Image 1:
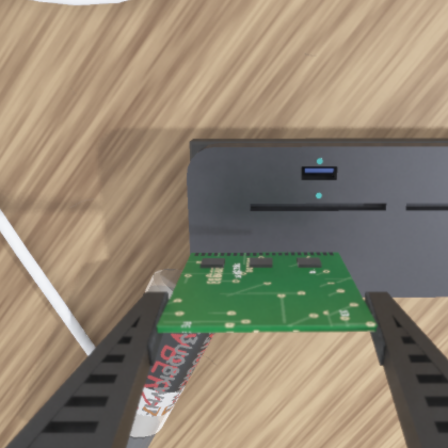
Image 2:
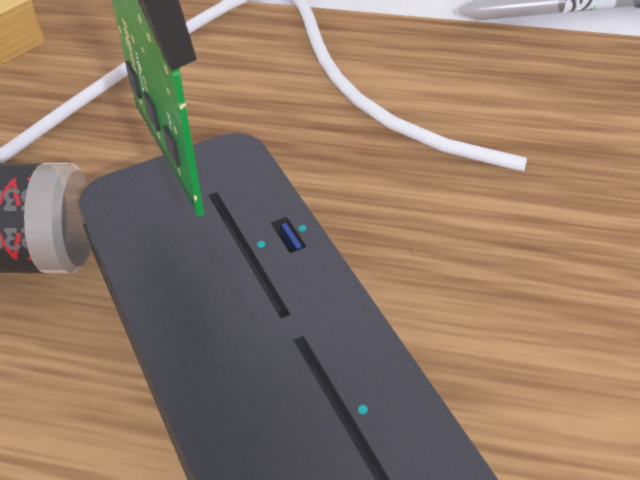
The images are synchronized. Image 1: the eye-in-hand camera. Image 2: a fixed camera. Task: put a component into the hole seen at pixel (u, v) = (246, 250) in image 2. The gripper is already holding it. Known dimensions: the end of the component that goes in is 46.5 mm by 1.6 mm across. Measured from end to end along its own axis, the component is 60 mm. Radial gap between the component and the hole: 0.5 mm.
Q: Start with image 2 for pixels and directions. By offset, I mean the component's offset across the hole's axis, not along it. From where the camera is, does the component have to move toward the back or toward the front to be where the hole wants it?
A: front

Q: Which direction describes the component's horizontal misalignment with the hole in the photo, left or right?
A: Left

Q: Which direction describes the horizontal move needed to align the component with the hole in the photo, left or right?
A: Right

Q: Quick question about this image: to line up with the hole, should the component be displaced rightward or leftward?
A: It should be displaced rightward.
